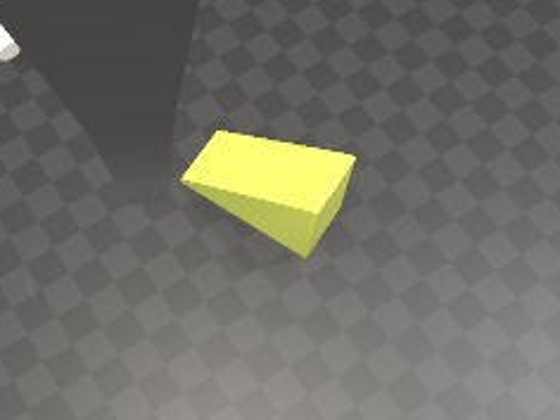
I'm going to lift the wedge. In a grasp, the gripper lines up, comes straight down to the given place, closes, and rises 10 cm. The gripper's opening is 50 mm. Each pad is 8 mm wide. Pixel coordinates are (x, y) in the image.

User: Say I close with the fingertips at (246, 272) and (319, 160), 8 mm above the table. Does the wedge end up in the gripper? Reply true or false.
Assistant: true
